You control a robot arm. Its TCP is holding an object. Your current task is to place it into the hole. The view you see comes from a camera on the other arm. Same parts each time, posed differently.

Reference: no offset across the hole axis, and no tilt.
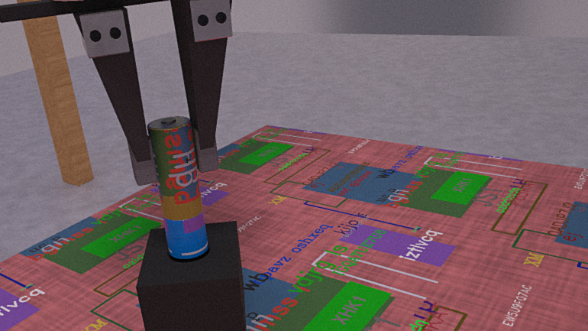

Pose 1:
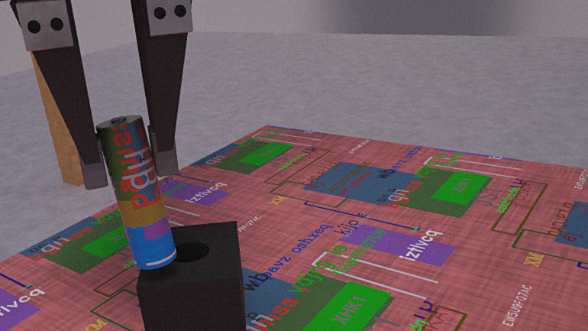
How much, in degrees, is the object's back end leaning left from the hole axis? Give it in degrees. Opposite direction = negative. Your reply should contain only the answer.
4

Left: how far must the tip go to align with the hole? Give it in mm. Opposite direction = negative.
-17.2

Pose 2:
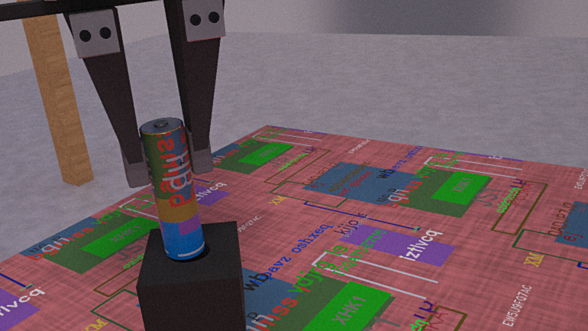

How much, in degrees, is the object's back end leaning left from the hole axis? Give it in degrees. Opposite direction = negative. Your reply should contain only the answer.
2

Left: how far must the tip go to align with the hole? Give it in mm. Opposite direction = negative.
-1.8

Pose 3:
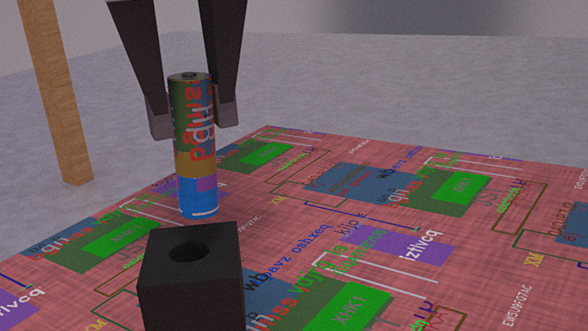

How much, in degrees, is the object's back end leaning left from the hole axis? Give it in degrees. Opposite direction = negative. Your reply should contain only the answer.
-4

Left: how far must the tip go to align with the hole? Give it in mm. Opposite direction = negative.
8.3

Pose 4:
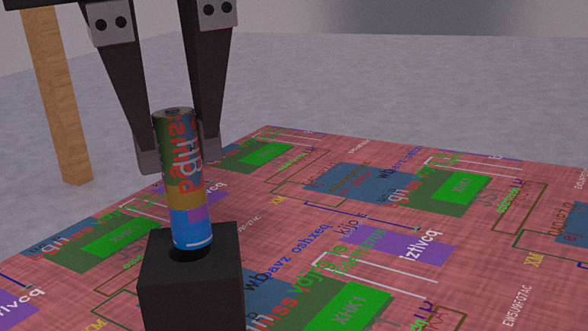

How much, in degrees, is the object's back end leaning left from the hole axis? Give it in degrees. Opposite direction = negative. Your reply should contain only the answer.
0

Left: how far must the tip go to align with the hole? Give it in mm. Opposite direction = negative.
3.1

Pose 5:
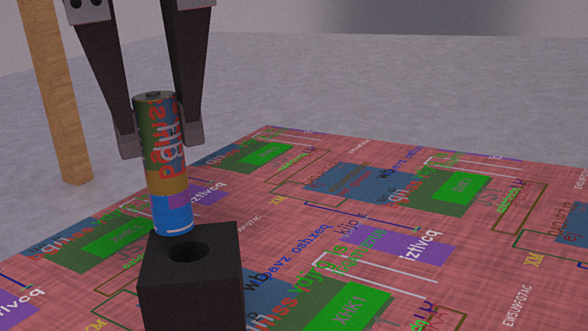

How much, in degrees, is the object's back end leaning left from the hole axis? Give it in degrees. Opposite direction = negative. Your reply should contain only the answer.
0

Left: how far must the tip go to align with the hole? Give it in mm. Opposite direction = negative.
-5.4
